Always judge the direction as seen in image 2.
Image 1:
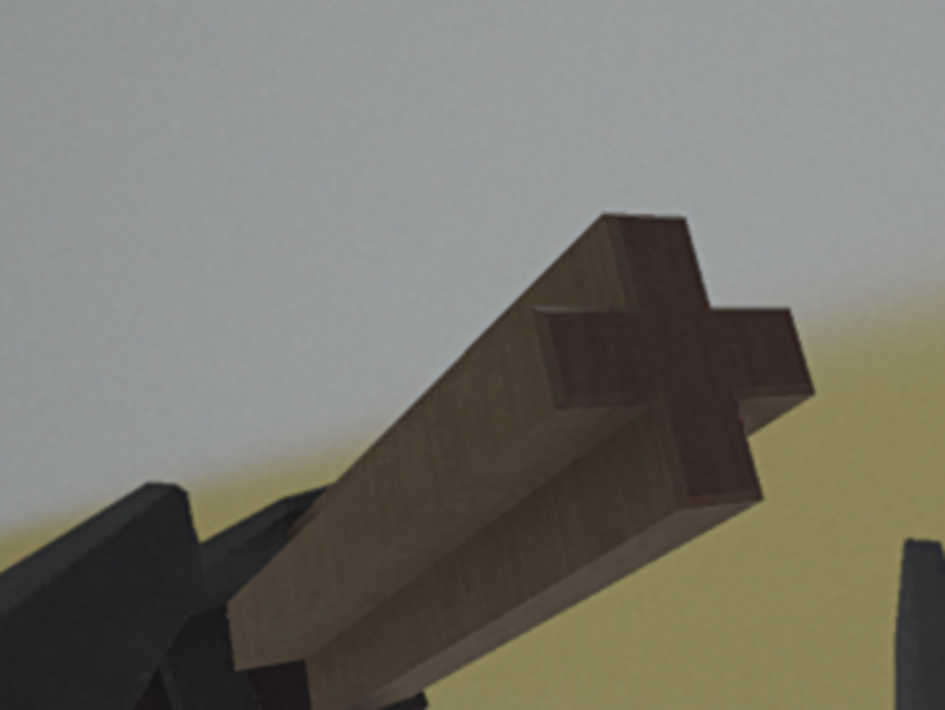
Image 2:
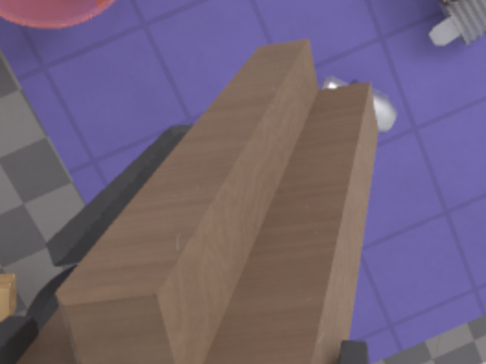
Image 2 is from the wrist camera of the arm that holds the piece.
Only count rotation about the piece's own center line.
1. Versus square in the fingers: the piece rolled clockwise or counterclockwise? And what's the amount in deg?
Counterclockwise, 12°
